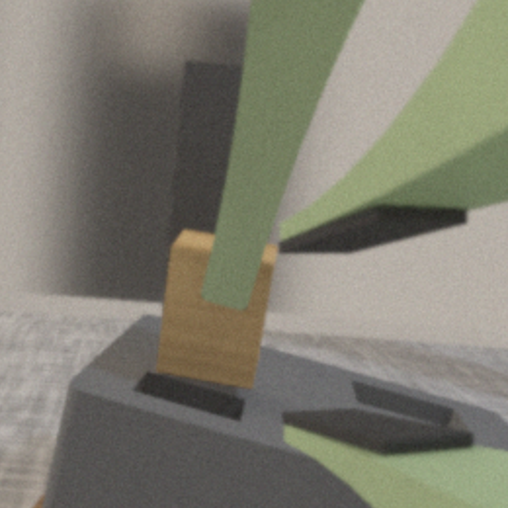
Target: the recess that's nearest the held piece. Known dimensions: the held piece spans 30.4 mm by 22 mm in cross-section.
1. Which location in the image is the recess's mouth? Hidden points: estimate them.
[191, 395]

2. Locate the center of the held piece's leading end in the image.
[208, 368]

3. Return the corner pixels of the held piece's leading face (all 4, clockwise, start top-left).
[170, 349], [255, 364], [250, 389], [158, 372]

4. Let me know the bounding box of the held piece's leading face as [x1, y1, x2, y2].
[158, 349, 255, 389]

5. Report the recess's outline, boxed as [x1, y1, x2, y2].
[131, 370, 245, 422]

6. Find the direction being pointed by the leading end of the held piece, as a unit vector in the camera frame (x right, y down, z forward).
[-0.13, 0.93, 0.35]

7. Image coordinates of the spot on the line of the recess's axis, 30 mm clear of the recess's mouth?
[217, 301]

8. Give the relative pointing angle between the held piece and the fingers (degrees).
11.2°

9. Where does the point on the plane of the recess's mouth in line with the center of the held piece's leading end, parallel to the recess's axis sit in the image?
[203, 384]

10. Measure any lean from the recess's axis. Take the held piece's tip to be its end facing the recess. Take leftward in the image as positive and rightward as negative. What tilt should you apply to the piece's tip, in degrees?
6.3°

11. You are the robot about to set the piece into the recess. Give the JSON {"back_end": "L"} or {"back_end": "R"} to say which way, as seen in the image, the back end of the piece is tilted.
{"back_end": "L"}

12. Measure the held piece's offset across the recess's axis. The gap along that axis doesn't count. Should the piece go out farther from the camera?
No

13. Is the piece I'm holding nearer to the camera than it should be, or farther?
It's farther than it should be.

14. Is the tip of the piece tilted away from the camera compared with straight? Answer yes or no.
yes

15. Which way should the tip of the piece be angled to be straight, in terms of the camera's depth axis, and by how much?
Toward the camera, 9.2°
